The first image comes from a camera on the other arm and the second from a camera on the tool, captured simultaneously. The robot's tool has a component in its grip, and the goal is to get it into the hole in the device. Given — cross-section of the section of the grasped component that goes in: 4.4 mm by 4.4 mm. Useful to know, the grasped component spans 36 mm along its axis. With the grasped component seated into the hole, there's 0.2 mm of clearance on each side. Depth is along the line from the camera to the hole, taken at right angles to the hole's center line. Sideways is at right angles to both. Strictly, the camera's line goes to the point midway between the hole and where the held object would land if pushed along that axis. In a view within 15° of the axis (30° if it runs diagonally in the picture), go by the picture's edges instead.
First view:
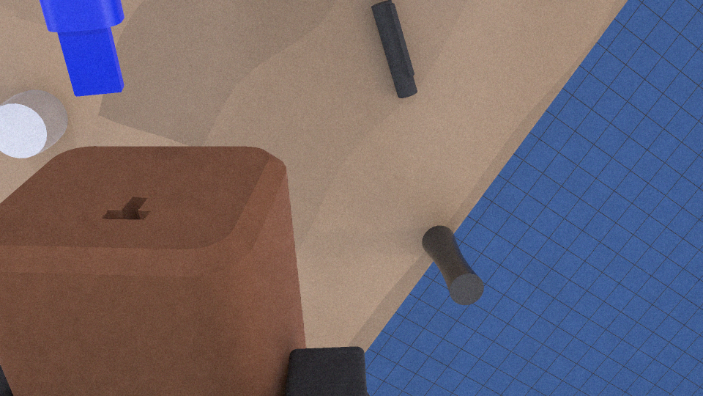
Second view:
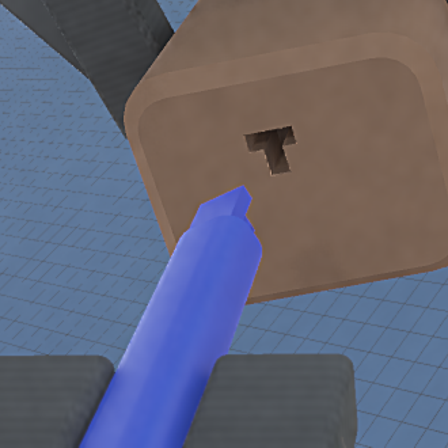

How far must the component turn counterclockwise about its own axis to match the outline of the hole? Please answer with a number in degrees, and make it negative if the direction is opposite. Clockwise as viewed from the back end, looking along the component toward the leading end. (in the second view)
-15
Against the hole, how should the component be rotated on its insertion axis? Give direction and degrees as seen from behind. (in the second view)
Clockwise 15°
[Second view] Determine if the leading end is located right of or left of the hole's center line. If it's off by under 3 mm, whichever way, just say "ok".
ok
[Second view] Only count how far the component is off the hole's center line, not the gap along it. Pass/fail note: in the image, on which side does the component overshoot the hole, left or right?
Left
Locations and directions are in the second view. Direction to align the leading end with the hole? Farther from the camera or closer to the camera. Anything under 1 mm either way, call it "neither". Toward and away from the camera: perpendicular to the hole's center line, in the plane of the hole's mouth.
neither
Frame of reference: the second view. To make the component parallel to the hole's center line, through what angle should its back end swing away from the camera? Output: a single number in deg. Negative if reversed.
0
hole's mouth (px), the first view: [131, 207]
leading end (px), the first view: [103, 87]
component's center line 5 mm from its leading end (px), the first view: [90, 36]
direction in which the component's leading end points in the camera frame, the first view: [0.05, 0.87, 0.49]
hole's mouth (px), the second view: [274, 152]
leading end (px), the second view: [235, 213]
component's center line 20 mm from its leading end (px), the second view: [180, 344]
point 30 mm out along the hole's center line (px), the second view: [206, 322]
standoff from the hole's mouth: 14.2 mm
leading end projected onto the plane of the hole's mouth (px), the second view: [264, 144]
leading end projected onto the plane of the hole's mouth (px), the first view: [134, 212]
